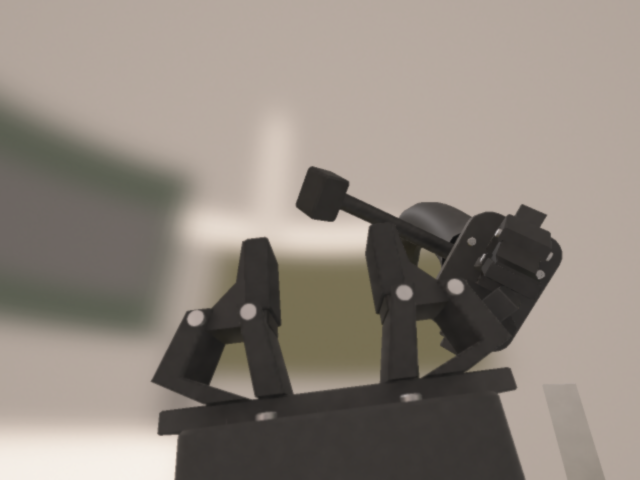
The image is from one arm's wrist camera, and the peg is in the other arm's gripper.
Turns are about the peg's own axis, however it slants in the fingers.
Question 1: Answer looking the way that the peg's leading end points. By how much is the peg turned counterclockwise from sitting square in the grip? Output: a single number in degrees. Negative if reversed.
+19.5
